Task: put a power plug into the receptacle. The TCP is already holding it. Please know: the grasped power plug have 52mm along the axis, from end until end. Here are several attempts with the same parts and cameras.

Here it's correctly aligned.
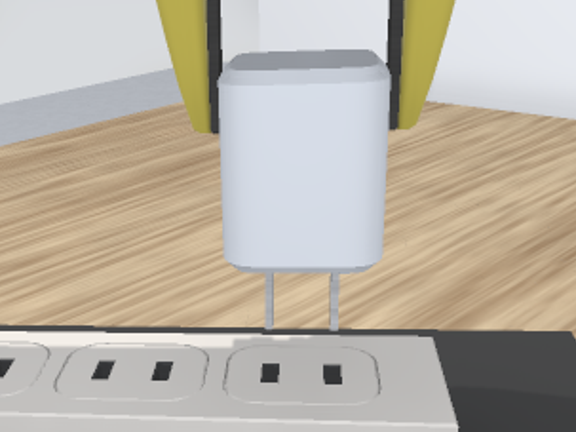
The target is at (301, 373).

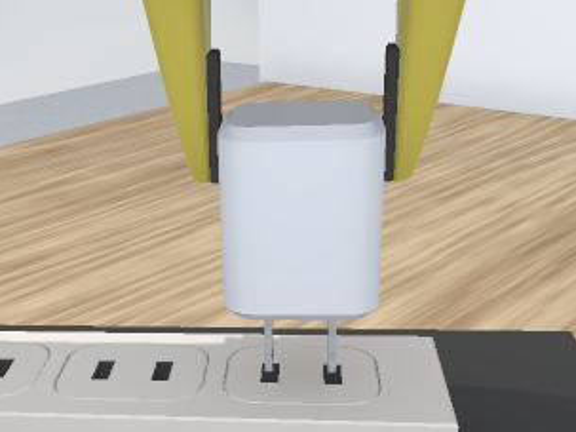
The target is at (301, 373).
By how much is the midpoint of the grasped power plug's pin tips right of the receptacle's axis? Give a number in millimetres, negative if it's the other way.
-0.2

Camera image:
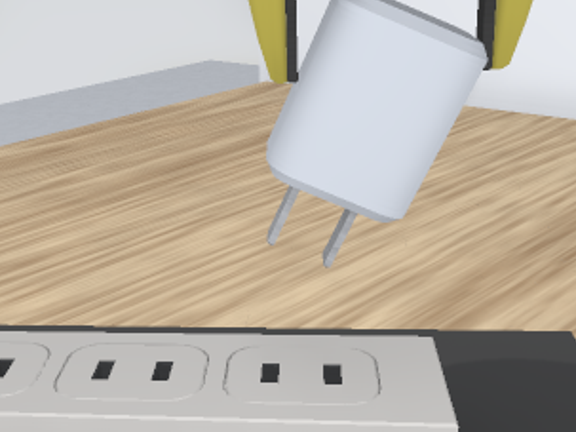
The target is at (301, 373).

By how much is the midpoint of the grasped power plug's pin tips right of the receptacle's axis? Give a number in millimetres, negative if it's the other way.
-0.9

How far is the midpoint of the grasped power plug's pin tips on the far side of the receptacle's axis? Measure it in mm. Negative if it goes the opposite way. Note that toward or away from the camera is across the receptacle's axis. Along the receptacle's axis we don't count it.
14.6

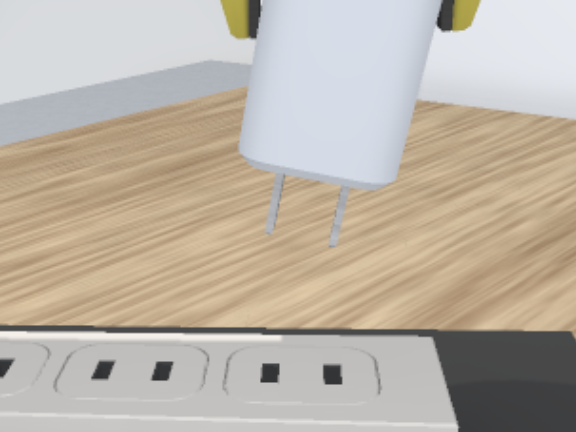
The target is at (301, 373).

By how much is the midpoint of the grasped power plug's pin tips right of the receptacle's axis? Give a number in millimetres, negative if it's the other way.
-0.2

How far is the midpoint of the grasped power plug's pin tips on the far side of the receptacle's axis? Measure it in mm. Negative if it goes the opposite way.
6.0

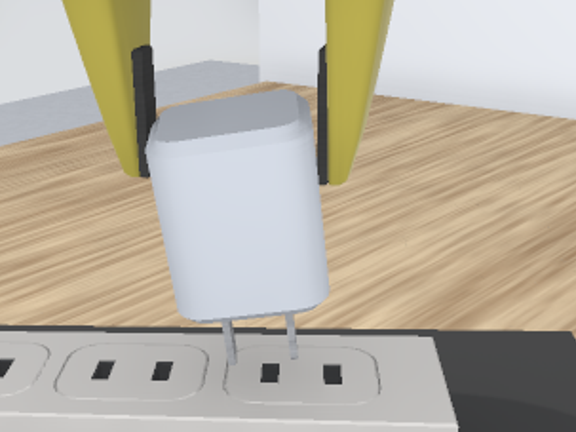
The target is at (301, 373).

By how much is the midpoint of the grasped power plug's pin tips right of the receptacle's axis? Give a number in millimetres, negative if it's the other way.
-7.8

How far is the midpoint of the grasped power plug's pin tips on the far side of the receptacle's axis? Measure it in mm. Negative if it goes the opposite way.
1.9

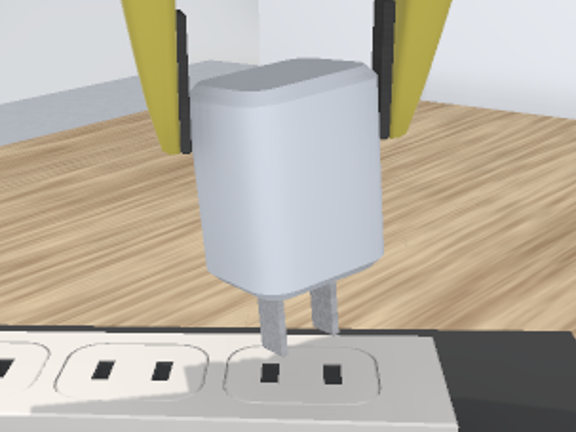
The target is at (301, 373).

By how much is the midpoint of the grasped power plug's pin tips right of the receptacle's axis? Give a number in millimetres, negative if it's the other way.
-0.1

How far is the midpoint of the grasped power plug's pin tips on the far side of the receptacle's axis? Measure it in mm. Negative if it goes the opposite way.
-4.8

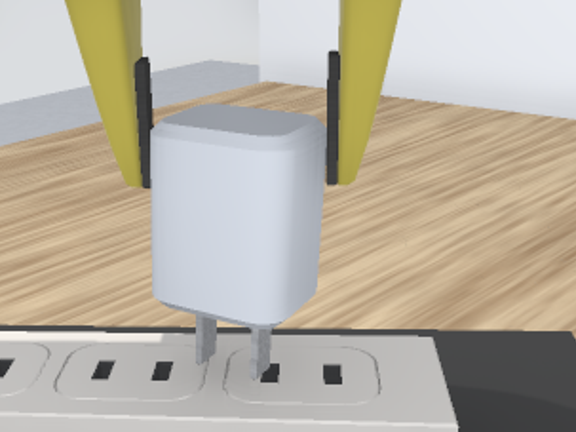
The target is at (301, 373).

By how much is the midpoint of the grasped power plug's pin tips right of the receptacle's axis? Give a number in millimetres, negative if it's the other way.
-14.2

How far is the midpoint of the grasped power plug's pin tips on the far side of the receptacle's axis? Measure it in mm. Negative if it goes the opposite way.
2.2

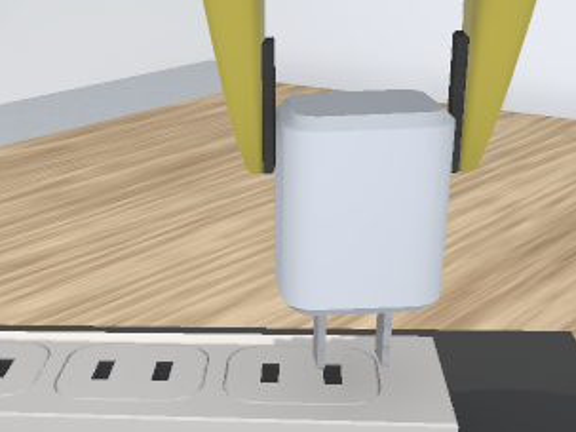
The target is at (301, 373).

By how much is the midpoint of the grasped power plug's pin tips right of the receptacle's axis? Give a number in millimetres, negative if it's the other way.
9.8

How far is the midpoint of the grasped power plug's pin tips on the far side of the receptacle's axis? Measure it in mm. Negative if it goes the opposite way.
-0.8
